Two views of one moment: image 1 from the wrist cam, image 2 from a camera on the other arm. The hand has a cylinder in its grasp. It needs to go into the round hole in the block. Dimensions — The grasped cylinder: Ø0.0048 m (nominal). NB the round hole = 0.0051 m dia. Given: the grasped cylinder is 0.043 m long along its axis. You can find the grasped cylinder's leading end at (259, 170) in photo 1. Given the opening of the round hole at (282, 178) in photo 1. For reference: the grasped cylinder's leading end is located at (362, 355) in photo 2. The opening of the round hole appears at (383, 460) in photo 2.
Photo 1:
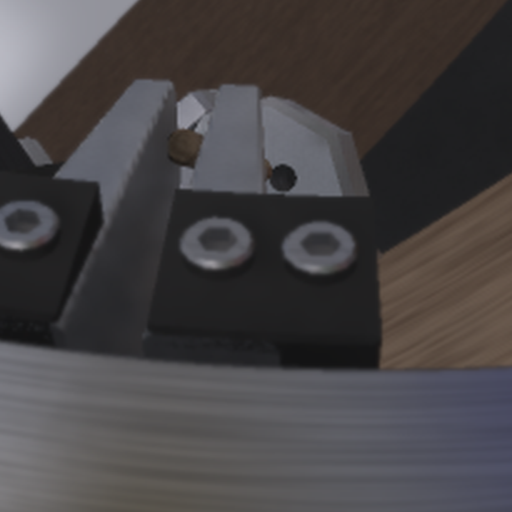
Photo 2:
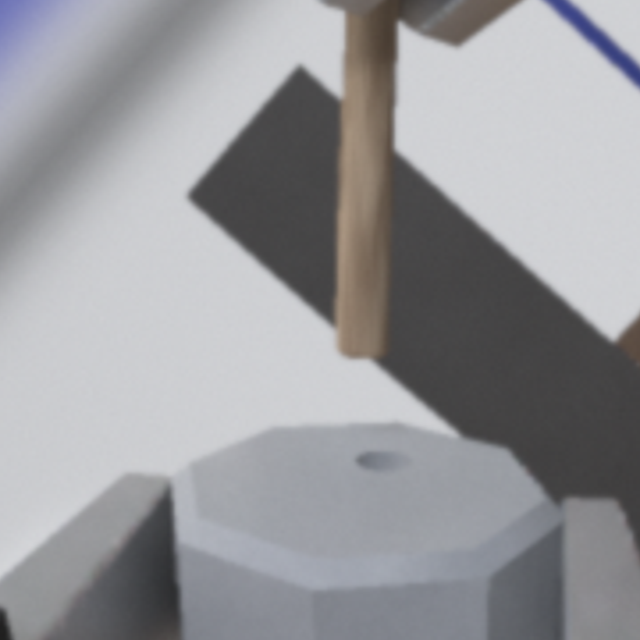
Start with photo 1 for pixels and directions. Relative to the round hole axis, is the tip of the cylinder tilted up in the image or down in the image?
Down
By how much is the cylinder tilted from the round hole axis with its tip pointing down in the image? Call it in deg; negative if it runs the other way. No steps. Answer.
+5
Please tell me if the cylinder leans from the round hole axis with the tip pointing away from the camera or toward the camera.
Away
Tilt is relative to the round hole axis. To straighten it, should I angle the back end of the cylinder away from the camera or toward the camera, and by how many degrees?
Away from the camera, 4 degrees
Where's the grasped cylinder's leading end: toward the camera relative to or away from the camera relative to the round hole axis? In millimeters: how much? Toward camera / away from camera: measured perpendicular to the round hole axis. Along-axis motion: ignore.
Away, 1.3 mm
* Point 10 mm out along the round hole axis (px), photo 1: (267, 179)
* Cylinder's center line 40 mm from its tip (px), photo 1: (189, 149)
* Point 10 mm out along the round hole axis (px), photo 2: (385, 357)
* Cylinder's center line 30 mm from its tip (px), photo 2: (372, 19)
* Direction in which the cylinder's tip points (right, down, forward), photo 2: [-0.04, 1.00, 0.06]
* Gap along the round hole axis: 10.0 mm
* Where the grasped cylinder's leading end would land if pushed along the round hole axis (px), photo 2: (361, 459)
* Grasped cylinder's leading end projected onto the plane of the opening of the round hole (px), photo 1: (275, 170)
